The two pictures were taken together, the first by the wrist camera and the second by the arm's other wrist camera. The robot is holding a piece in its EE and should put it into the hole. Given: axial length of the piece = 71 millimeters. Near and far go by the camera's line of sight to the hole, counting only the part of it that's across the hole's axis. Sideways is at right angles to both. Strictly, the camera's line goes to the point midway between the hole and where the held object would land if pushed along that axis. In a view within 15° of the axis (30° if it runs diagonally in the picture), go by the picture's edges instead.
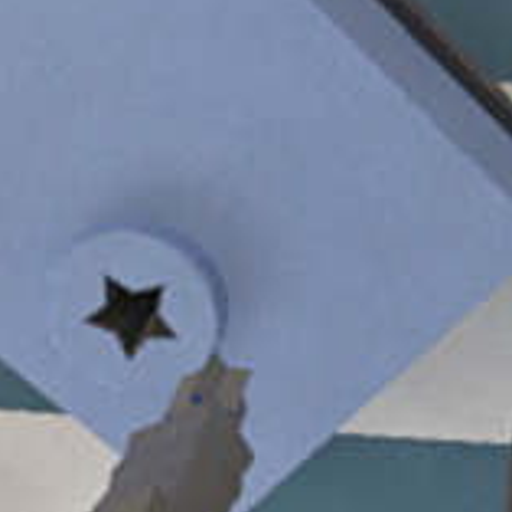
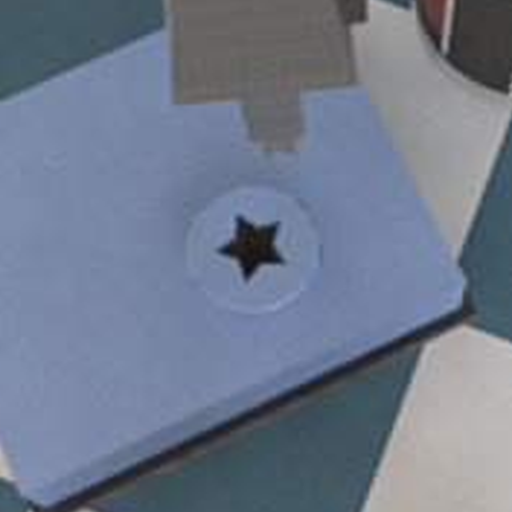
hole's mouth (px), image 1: (131, 316)
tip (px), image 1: (220, 382)
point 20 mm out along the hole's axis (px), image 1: (71, 420)
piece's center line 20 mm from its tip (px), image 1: (167, 503)
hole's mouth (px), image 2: (253, 246)
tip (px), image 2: (278, 137)
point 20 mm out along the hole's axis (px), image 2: (239, 199)
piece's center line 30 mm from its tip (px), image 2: (261, 36)
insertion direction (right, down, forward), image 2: [0.00, 0.30, 0.95]
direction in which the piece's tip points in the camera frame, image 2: [0.00, 0.30, 0.95]
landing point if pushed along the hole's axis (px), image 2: (284, 168)
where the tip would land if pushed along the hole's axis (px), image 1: (246, 322)

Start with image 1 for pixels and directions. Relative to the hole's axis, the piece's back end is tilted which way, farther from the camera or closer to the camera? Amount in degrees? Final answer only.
0°

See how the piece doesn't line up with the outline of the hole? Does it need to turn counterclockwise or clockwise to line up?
counterclockwise

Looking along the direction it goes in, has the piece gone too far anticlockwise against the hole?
No

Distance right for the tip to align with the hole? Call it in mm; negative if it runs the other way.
-9.3

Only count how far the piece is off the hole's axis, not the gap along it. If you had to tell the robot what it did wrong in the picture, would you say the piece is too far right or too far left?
I'd say it's too far right.

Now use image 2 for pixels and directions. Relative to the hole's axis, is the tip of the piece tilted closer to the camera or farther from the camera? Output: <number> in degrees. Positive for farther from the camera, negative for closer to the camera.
0

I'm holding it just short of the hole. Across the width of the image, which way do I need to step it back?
To the left.

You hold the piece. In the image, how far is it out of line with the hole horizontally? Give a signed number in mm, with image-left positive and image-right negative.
-5.7 mm
